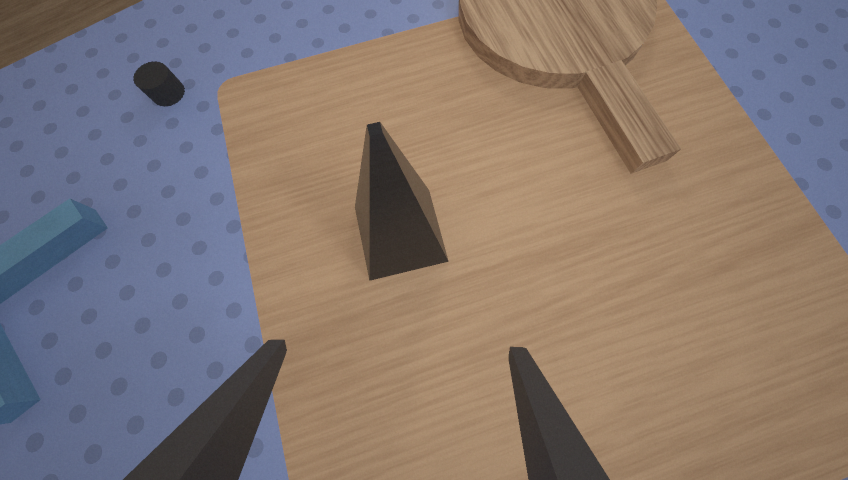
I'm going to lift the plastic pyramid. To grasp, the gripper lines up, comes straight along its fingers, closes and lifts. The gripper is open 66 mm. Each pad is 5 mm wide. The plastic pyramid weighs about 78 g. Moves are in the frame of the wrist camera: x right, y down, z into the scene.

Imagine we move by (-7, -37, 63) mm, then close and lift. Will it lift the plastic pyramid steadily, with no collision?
No.
